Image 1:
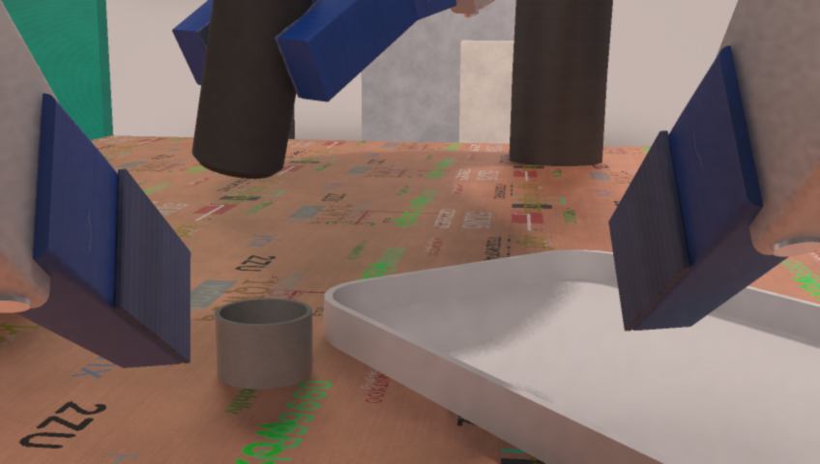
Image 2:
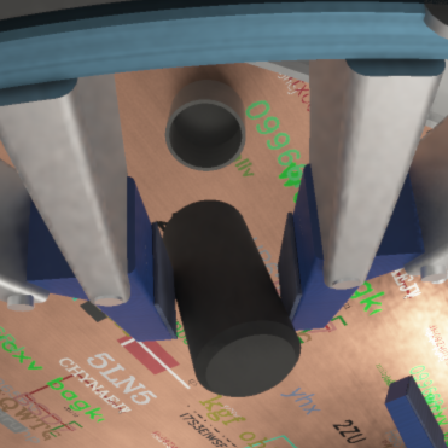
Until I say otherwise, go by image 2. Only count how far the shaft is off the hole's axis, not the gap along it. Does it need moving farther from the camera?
No.
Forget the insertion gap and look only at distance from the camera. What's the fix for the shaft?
Move it toward the camera.
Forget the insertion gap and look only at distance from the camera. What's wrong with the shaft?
Too far from the camera.
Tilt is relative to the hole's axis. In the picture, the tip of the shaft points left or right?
left
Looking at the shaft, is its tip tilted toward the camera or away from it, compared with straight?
away
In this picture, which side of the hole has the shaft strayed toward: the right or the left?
It has strayed toward the right.
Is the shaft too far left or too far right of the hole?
right
